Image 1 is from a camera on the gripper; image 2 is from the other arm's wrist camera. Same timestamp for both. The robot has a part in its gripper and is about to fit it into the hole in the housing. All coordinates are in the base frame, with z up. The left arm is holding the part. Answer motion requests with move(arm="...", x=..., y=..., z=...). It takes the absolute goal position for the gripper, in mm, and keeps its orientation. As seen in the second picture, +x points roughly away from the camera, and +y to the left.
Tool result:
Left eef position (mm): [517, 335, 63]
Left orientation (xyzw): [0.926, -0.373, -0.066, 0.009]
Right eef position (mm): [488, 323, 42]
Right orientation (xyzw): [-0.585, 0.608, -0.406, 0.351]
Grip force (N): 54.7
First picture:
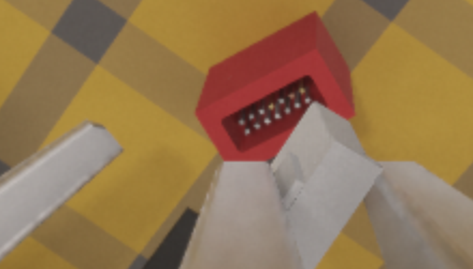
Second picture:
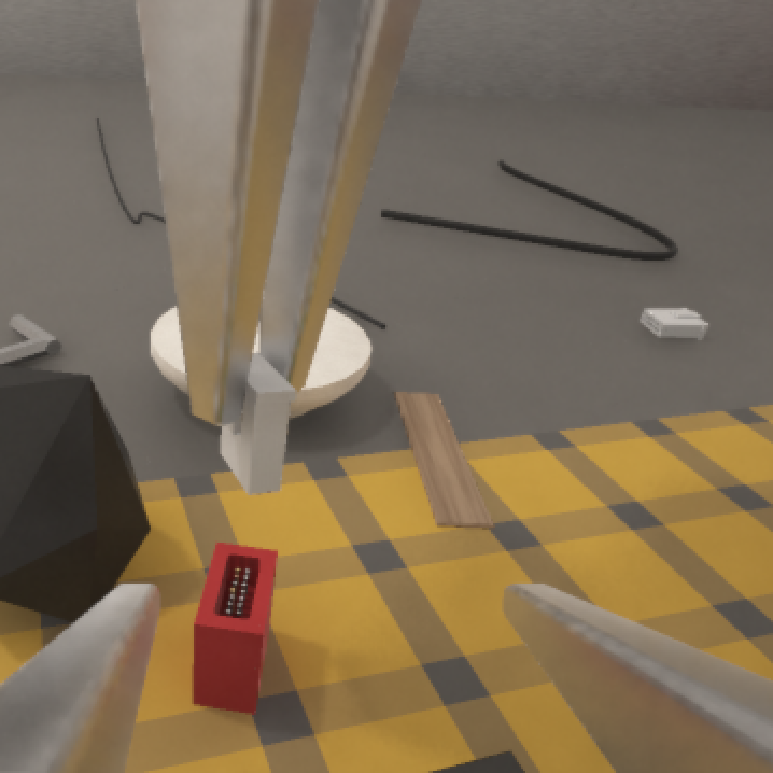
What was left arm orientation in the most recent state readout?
[0.926, -0.373, -0.066, 0.009]
